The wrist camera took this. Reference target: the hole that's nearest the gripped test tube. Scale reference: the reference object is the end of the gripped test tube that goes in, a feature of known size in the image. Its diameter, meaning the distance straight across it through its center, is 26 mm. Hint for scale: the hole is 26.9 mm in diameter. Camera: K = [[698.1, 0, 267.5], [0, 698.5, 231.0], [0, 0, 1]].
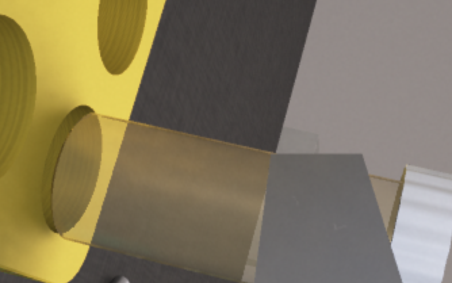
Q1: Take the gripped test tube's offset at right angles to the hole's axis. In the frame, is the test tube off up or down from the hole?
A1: down

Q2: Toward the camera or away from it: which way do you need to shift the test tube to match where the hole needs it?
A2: Away
